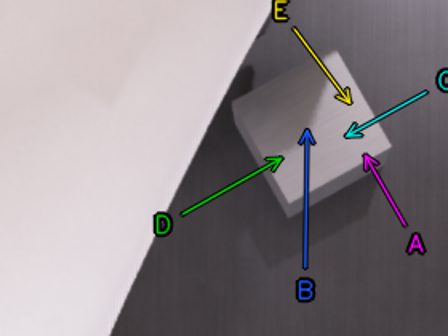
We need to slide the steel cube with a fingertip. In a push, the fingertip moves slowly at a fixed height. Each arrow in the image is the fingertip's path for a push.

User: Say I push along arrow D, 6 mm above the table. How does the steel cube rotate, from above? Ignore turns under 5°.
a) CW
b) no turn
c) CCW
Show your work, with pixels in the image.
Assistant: The push goes from [182, 214] to [280, 158].
In the image, it goes mostly right.
The center of mass is at [310, 134]. Projected to the push's height, it's at [309, 142].
The push's line passes through the center of mass.
Pushing right, through the center of mass, slides it with almost no turn.
Answer: b
